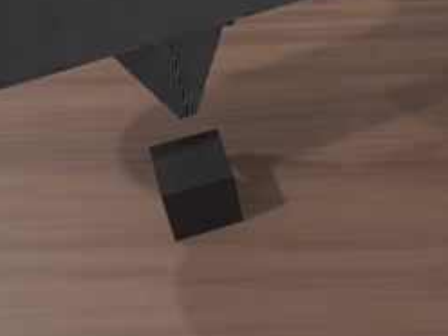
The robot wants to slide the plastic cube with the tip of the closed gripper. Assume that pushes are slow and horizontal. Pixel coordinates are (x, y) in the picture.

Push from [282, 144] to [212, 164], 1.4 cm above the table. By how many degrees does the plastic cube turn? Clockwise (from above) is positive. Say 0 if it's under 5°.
-21
